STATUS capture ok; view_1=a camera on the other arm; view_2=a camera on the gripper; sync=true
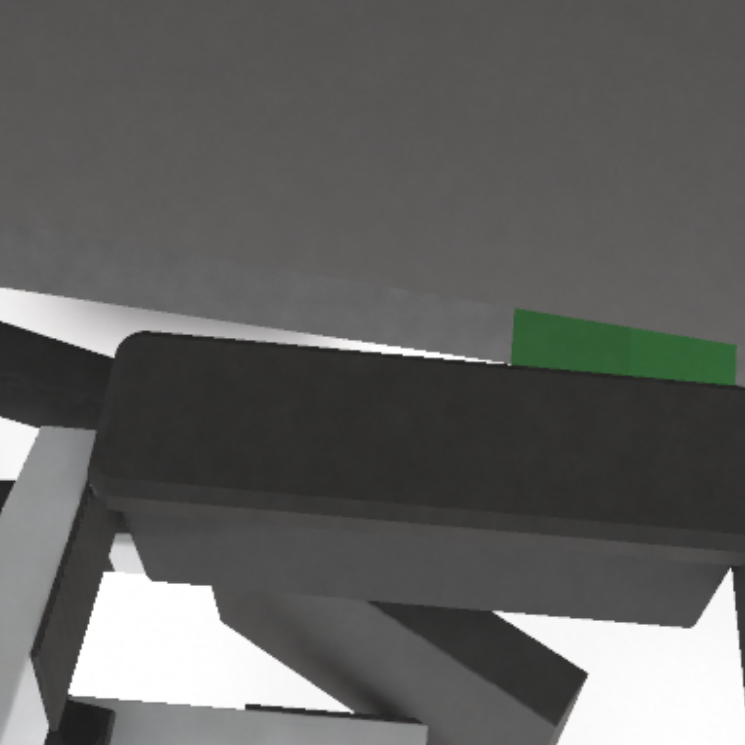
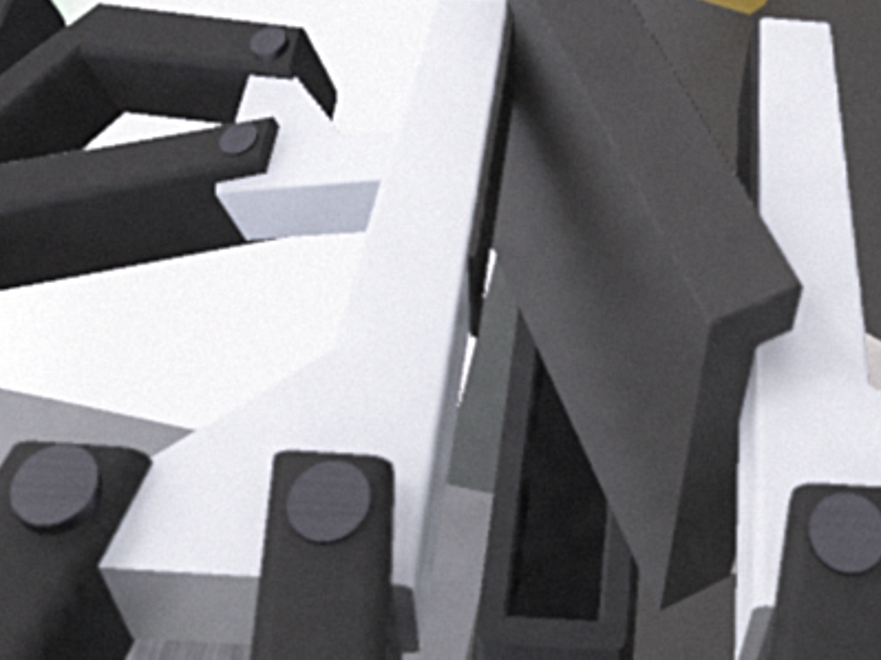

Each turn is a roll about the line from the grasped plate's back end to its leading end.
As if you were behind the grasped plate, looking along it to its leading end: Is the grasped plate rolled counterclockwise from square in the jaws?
yes
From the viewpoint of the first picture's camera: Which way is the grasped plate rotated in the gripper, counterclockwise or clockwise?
clockwise
